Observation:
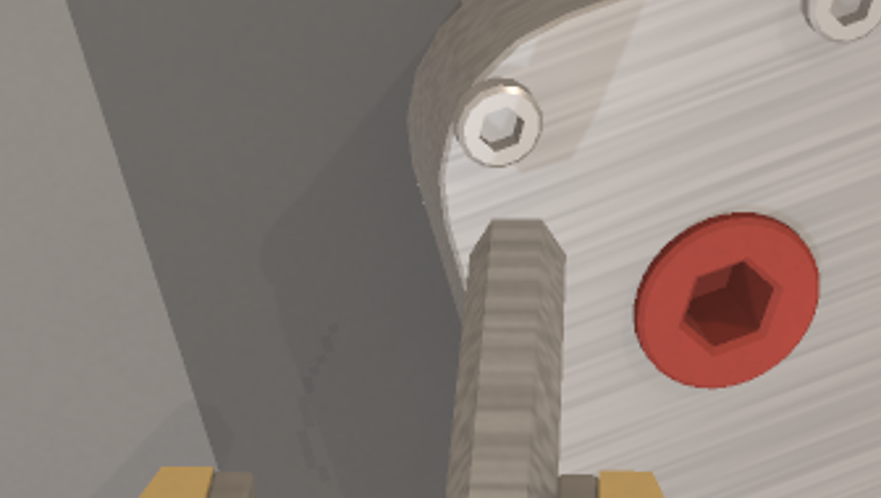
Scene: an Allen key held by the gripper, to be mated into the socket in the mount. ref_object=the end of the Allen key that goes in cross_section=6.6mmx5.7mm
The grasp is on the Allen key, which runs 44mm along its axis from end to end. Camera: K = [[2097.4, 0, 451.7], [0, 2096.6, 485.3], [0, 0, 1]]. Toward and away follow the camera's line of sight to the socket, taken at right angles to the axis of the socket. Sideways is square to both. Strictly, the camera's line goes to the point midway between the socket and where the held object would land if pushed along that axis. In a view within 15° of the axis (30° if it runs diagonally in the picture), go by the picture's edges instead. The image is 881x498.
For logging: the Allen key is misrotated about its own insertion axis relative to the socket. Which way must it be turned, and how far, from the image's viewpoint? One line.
counterclockwise 13 degrees
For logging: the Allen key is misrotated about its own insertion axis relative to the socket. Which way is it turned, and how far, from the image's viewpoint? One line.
clockwise 13 degrees
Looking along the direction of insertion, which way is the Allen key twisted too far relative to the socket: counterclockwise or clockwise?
clockwise
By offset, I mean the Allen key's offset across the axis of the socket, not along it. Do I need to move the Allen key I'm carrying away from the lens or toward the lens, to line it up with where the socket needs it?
I need to move it away from the lens.
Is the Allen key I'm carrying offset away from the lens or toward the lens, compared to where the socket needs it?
It's offset toward the lens.
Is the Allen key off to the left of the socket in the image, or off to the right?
It's off to the left.
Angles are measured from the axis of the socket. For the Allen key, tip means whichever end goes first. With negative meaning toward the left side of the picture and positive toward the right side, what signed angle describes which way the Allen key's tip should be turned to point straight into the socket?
-17°
